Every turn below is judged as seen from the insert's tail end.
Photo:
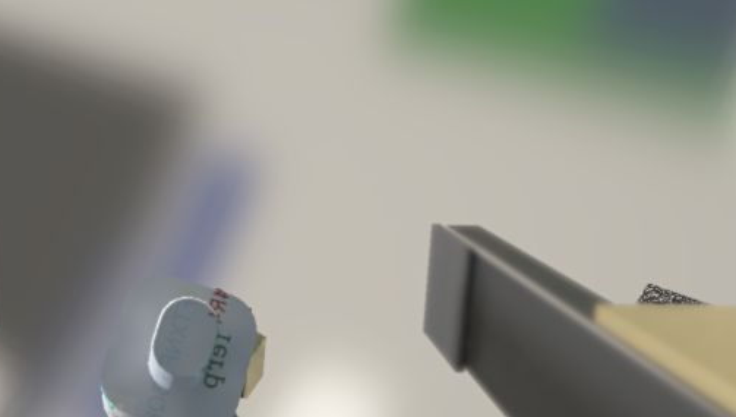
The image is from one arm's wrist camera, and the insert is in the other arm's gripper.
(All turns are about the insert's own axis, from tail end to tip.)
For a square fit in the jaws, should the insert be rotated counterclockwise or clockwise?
counterclockwise

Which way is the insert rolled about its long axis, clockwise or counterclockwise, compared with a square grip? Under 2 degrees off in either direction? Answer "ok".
clockwise
